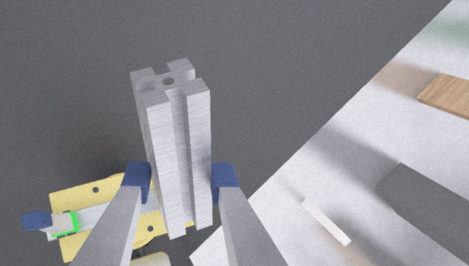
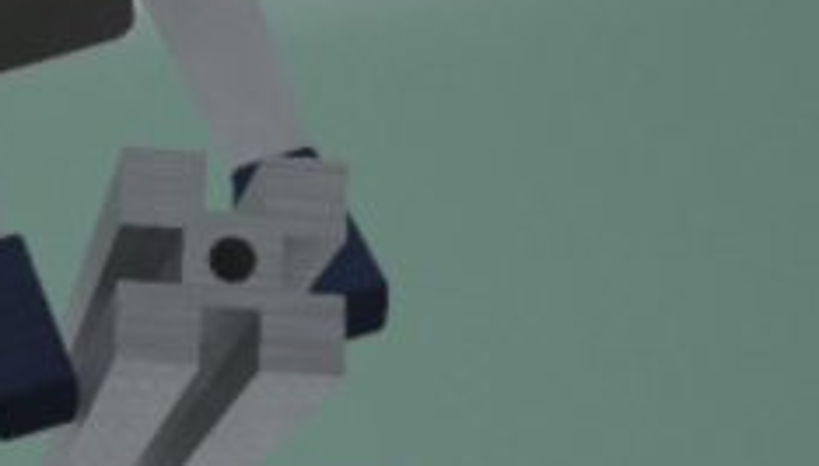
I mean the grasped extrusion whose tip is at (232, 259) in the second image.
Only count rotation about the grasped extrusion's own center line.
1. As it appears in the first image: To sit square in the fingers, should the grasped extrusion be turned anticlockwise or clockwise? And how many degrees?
20 degrees clockwise

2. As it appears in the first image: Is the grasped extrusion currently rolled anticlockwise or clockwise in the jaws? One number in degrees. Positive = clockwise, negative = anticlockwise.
-20

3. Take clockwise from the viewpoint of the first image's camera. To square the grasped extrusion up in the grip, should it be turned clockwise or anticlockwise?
clockwise

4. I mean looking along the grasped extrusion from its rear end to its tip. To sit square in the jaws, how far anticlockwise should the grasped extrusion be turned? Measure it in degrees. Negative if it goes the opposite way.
-20
